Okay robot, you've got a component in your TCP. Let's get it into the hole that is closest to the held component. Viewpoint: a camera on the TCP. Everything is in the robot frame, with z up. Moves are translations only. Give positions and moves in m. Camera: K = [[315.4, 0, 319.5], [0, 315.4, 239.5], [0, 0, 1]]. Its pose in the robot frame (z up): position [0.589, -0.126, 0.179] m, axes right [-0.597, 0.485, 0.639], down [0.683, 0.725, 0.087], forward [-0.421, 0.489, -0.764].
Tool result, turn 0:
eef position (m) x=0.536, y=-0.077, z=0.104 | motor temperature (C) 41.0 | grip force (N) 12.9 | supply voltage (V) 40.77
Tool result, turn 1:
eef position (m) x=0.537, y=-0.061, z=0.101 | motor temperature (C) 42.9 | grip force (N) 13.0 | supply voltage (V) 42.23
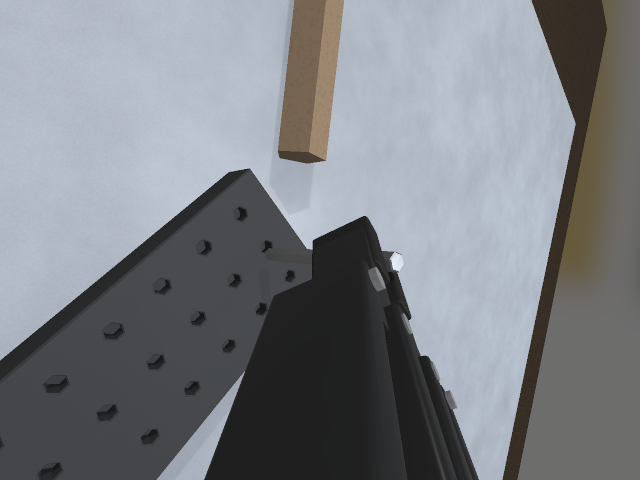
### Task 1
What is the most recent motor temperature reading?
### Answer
42.9 C

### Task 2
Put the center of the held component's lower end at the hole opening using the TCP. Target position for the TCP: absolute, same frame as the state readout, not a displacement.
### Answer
x=0.532, y=-0.060, z=0.091
